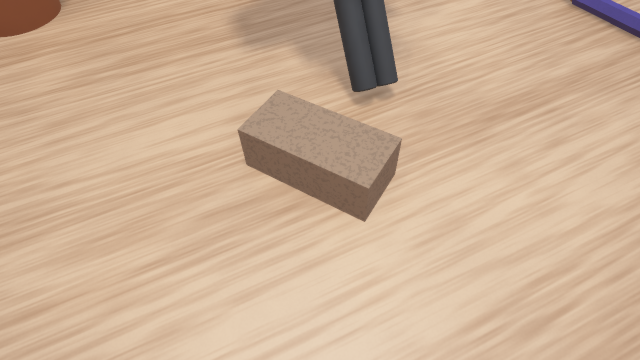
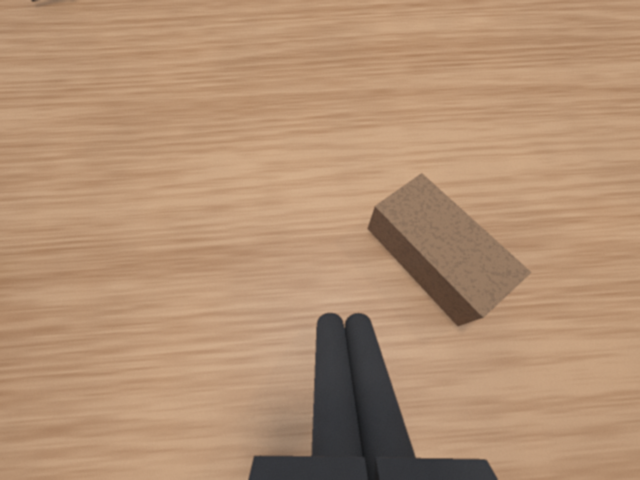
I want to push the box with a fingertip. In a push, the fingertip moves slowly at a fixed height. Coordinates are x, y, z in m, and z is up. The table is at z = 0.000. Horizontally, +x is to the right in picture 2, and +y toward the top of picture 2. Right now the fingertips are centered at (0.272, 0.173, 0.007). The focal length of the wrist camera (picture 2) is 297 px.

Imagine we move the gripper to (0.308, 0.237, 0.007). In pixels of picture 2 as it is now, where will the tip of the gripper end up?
(409, 199)

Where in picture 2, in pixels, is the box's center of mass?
(439, 247)

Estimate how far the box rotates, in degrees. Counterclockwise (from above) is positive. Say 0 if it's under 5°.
-47

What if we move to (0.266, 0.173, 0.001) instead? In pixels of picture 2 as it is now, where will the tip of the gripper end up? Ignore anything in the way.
(327, 329)
